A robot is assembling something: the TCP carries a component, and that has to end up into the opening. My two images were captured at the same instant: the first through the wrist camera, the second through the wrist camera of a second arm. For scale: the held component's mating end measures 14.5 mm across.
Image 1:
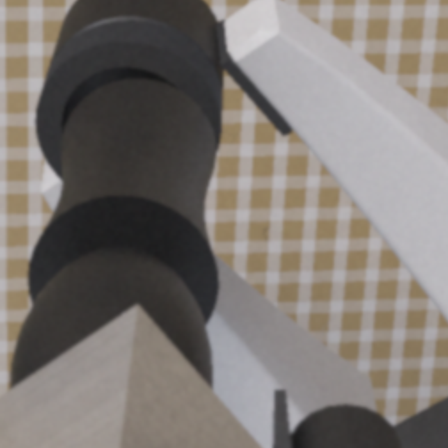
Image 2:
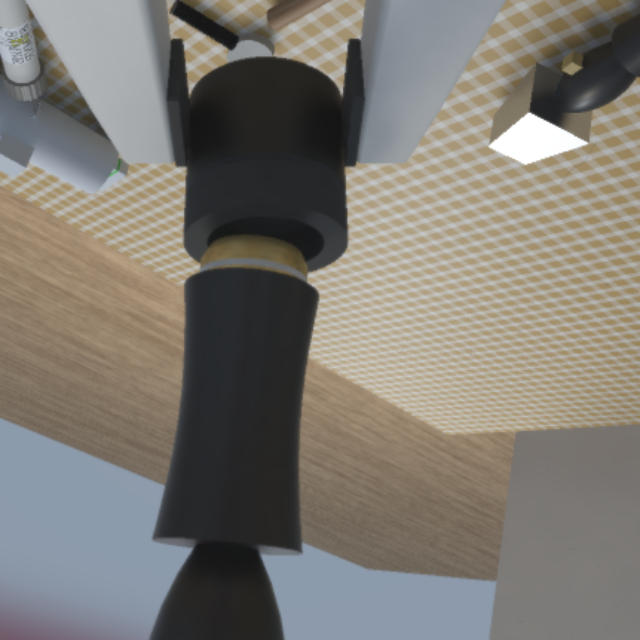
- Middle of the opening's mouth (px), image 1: (127, 127)
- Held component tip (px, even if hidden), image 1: (140, 134)
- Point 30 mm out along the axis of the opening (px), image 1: (104, 261)
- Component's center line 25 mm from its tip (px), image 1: (129, 223)
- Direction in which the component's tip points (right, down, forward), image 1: [0.07, -0.37, 0.93]
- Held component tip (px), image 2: (255, 253)
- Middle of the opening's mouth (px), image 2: (265, 244)
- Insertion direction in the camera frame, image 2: [0.00, -0.90, 0.44]
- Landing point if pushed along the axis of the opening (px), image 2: (255, 241)
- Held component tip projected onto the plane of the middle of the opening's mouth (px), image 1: (141, 127)

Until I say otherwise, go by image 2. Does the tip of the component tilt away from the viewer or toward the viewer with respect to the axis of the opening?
Toward

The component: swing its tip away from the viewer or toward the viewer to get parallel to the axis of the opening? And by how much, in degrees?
4° away

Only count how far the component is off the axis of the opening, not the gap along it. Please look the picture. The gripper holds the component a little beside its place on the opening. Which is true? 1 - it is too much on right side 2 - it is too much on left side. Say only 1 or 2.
2

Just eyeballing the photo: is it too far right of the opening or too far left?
It's too far left.

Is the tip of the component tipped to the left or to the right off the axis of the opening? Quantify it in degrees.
5° right

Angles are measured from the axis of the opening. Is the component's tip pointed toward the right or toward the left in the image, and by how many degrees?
Toward the right, 5°

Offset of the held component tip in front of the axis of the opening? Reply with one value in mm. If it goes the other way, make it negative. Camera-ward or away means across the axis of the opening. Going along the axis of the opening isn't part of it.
1.0

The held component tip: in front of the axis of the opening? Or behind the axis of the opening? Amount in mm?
1.0 mm in front

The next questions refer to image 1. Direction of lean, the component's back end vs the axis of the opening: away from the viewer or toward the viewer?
Toward
